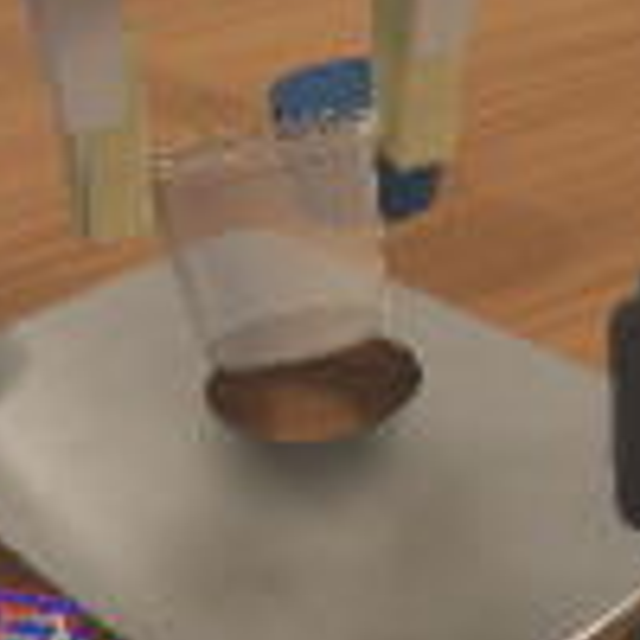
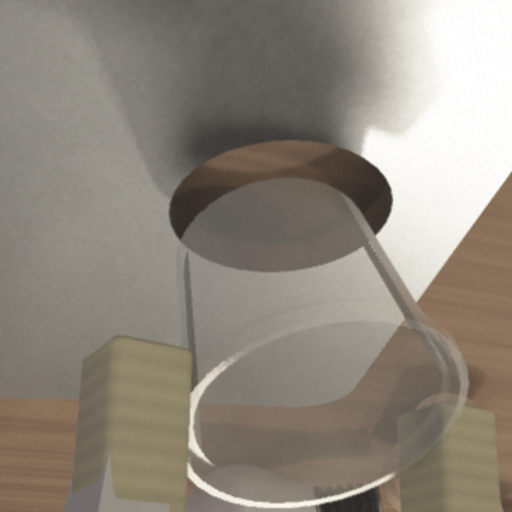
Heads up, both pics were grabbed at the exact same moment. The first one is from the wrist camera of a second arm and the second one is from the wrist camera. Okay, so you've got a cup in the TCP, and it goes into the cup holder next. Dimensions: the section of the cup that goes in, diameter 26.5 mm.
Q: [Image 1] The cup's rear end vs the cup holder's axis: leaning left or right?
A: Left
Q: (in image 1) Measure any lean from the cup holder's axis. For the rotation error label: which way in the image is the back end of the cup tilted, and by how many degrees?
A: Left, 6°
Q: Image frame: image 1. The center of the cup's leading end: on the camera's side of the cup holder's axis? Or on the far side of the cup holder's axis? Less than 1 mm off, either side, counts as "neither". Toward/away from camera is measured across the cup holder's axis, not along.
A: neither
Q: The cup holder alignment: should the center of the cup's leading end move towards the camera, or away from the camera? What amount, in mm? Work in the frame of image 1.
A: 0.7 mm away
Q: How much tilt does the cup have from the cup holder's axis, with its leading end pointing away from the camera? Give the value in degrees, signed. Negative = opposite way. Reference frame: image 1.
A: -16
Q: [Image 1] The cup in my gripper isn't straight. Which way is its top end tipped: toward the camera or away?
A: Away from the camera.
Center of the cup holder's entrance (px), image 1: (312, 381)
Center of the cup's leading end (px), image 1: (294, 337)
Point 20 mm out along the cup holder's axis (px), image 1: (300, 255)
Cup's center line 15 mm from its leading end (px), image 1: (273, 233)
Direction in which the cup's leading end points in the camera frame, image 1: [0.16, 0.94, 0.30]
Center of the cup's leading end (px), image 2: (272, 256)
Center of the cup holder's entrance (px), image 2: (281, 213)
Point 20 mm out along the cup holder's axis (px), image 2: (292, 339)
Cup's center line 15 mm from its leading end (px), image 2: (298, 336)
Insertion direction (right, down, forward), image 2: [-0.08, -0.88, 0.46]
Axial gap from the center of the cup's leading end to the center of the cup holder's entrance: 7.8 mm
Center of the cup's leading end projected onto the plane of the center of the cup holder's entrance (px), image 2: (269, 209)
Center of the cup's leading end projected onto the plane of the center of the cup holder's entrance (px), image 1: (299, 385)
